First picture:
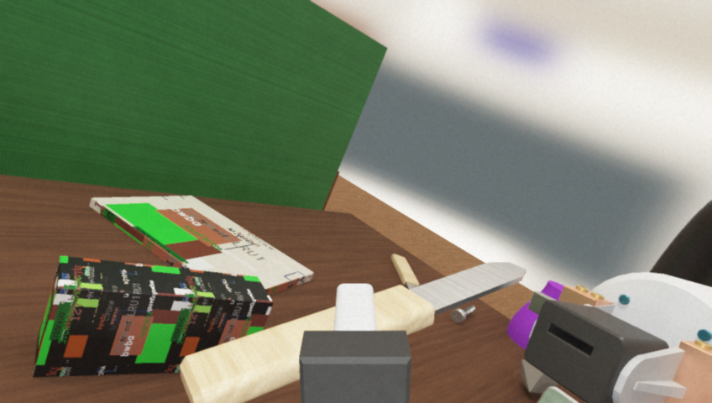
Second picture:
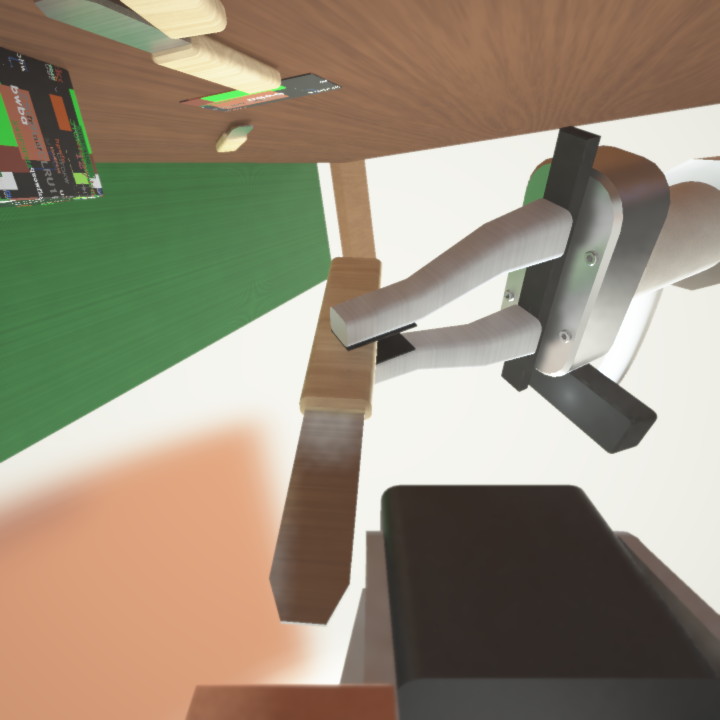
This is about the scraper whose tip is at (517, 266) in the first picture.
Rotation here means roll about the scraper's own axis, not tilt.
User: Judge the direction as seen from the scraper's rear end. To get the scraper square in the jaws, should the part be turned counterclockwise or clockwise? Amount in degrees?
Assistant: clockwise, 1.0°
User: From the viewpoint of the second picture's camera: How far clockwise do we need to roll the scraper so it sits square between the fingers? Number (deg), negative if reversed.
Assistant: -1.0
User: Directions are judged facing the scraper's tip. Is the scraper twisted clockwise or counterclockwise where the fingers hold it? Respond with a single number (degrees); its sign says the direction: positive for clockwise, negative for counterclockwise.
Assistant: 1.0
